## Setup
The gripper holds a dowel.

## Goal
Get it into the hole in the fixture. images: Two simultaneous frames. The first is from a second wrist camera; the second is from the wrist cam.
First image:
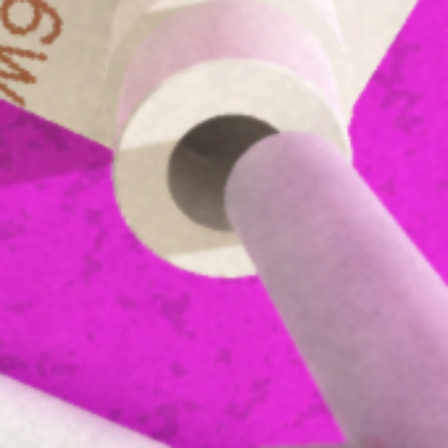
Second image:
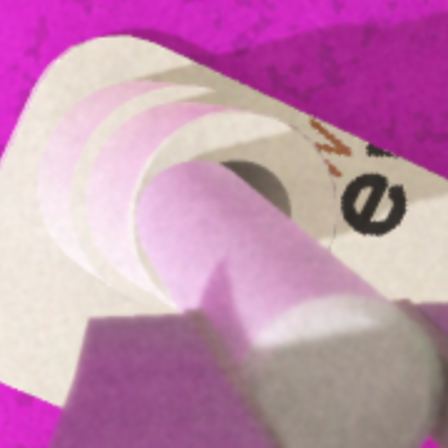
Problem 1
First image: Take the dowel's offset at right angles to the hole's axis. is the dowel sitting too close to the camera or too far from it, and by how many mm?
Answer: too far from the camera, 1 mm
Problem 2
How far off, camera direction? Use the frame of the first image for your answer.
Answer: 1 mm too far from the camera.
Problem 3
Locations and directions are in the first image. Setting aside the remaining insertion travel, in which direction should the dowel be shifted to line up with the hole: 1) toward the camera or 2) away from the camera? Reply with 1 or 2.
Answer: 1
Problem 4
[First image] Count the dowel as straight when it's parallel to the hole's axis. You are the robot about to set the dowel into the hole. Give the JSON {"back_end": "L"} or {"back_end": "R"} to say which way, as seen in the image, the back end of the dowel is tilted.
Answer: {"back_end": "R"}
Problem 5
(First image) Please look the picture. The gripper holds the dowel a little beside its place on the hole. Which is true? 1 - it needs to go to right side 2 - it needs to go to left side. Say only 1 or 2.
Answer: 2
